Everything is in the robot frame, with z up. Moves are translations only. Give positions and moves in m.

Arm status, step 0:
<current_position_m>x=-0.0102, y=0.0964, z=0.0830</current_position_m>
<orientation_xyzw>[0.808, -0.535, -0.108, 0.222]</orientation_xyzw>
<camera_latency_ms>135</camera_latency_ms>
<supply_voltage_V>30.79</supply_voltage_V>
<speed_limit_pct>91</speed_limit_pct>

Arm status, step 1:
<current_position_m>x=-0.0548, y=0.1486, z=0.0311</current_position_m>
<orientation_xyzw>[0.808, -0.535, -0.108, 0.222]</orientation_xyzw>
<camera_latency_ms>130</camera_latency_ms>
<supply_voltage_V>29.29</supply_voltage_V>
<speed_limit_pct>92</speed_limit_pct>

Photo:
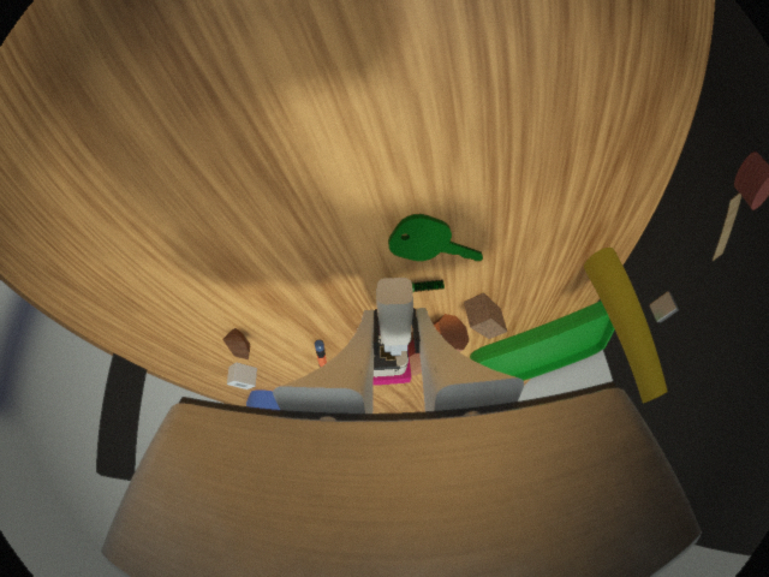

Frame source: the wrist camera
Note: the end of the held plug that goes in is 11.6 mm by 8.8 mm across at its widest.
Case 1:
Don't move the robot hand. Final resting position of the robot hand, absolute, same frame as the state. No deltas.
x=-0.0548, y=0.1486, z=0.0311
